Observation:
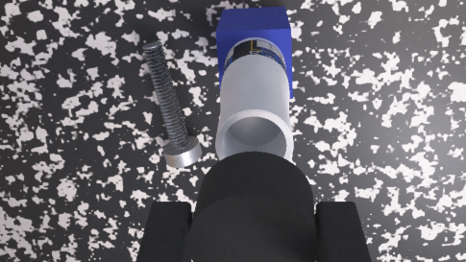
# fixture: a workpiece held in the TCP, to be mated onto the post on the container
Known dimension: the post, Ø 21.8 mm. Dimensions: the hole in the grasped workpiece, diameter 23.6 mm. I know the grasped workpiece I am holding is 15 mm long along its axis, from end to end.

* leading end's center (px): (255, 198)
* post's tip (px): (254, 145)
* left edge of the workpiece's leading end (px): (199, 196)
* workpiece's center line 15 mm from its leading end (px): (252, 246)
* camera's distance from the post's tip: 13.2 cm
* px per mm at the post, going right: 3.6
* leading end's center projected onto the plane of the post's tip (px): (255, 160)
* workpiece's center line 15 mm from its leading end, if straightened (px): (255, 241)

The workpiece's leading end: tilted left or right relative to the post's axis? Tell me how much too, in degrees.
right, 3 degrees

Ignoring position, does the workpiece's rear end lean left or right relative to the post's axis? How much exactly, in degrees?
left, 3 degrees

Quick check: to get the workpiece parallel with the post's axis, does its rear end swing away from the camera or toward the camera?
toward

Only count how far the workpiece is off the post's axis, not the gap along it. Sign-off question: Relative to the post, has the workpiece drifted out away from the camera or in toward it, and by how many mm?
Out away from the camera, 5 mm

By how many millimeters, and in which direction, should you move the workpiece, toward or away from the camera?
5 mm toward the camera
